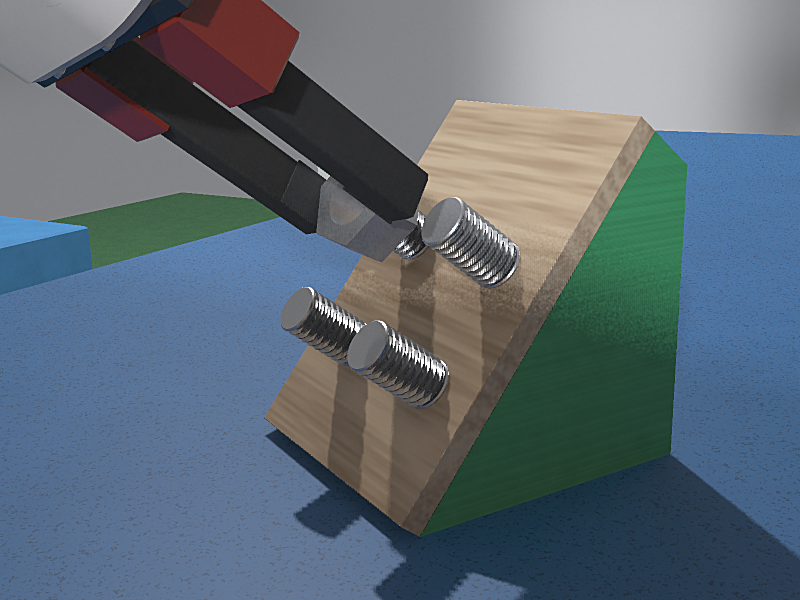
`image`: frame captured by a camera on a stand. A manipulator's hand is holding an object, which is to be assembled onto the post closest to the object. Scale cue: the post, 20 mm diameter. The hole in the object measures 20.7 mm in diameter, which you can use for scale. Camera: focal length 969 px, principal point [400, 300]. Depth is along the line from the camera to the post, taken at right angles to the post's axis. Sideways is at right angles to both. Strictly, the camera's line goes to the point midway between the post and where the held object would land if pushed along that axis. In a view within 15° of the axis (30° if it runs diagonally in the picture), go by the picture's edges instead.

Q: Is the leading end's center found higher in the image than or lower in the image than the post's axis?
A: lower
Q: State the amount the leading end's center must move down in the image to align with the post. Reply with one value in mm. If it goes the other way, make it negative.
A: -10.2
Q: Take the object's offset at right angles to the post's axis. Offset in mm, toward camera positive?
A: -12.6 mm
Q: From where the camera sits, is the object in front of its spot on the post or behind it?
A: behind
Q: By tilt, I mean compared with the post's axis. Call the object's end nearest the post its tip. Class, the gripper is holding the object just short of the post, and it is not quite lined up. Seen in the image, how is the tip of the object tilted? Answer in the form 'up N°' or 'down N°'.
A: up 7°
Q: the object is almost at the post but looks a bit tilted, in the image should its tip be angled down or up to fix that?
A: its tip should be angled down.
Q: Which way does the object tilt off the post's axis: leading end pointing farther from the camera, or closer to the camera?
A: farther
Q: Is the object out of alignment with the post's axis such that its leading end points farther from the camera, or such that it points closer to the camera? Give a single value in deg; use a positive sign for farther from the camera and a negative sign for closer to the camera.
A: 8
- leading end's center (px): [385, 214]
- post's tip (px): [441, 219]
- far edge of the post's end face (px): [429, 211]
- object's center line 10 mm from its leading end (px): [365, 203]
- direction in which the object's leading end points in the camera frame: [0.69, 0.31, 0.65]
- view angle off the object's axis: 52°
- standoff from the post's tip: 11.4 mm
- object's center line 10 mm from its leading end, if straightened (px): [365, 199]
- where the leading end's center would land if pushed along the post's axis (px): [407, 231]
